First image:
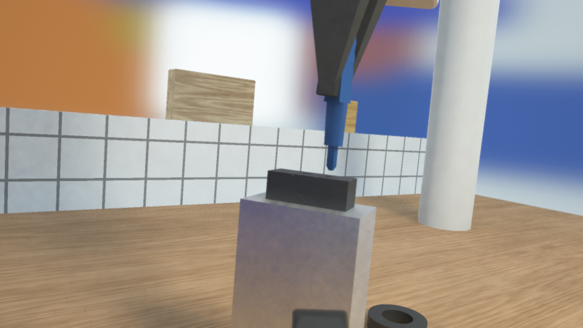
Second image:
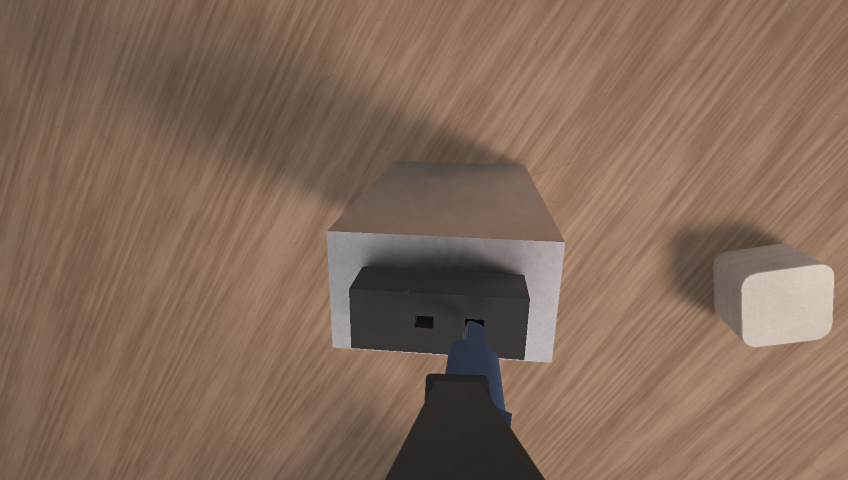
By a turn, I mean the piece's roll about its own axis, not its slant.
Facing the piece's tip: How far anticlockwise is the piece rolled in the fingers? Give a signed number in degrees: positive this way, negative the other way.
19.3
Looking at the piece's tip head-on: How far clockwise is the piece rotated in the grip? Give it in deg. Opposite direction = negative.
-19.3
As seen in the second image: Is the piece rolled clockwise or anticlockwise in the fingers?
Clockwise
